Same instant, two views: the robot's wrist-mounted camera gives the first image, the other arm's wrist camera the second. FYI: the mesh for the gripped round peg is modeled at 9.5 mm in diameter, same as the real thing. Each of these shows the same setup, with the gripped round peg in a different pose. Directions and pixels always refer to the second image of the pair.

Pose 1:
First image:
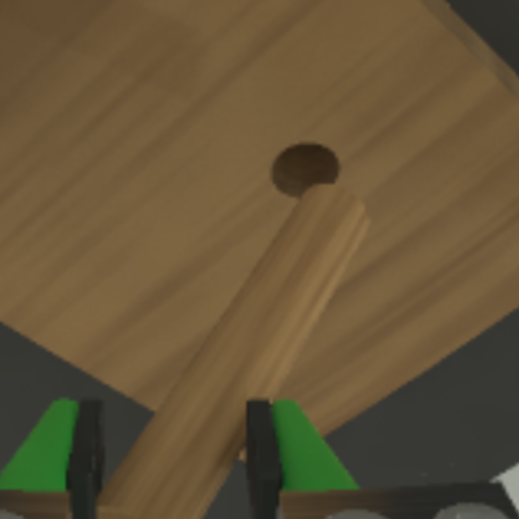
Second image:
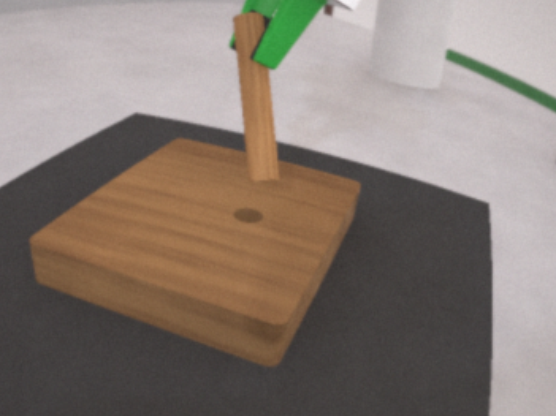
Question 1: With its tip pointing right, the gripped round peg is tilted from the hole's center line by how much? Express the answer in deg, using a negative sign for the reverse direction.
11
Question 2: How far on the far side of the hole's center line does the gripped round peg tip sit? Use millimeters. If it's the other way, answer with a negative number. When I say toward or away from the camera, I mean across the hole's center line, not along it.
0
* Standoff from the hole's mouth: 13 mm

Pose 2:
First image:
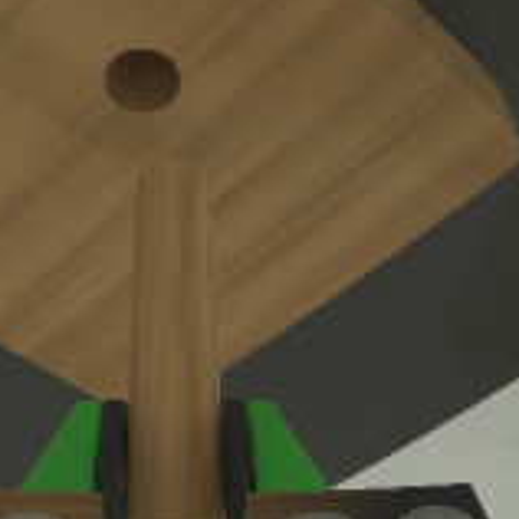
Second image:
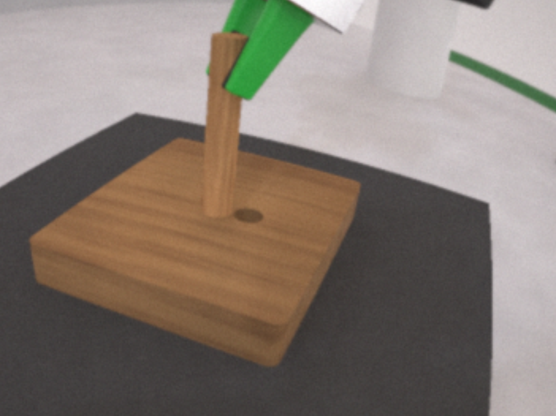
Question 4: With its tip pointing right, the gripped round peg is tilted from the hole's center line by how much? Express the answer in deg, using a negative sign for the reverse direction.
0
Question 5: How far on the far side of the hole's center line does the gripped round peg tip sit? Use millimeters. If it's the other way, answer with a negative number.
-9
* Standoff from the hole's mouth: 6 mm

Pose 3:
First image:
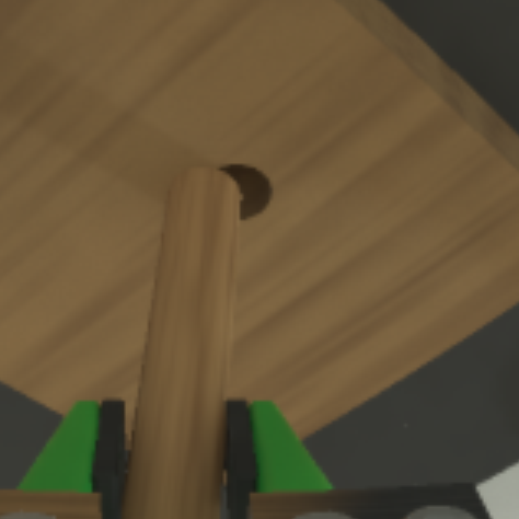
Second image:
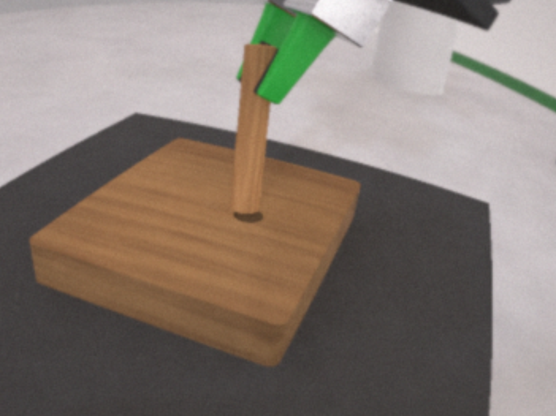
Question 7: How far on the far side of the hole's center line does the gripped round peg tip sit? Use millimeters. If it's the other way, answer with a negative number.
4
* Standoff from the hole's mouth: 1 mm

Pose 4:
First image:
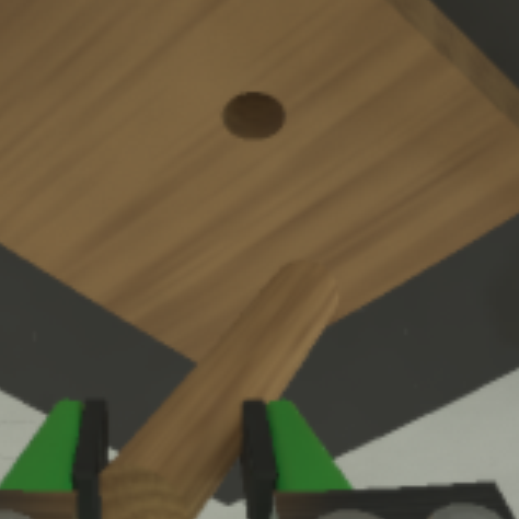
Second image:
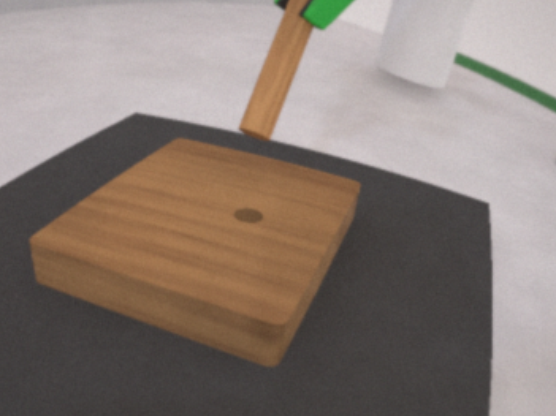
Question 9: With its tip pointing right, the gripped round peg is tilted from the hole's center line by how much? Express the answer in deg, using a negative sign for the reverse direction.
-14
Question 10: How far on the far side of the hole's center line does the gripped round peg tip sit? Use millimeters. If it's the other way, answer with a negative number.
-8
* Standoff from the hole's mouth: 31 mm
